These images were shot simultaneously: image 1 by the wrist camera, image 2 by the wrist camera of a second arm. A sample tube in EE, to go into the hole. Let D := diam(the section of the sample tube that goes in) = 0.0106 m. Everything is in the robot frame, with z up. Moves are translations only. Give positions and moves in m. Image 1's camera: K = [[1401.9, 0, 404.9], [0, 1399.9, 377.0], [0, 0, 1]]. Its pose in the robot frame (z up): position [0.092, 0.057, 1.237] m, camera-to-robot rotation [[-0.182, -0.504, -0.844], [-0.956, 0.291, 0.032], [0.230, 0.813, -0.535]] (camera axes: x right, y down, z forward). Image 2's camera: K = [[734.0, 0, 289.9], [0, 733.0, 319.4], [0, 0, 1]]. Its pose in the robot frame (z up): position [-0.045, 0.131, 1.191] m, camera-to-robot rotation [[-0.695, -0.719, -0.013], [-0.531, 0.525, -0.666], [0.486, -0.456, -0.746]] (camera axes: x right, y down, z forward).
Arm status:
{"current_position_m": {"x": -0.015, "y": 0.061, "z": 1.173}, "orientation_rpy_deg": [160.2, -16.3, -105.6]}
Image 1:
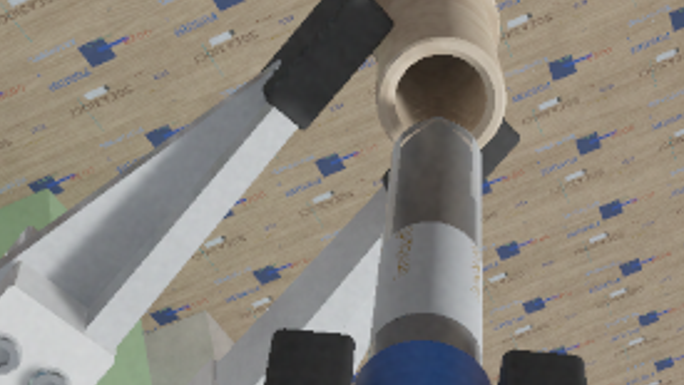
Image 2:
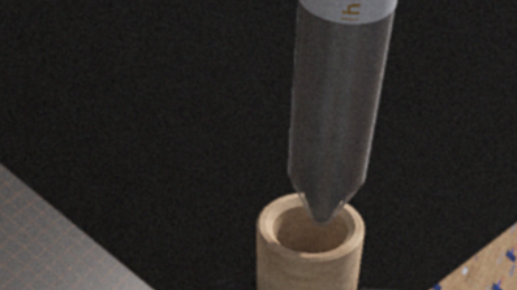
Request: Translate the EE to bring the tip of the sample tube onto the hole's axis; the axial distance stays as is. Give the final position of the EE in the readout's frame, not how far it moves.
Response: {"x": -0.013, "y": 0.060, "z": 1.172}
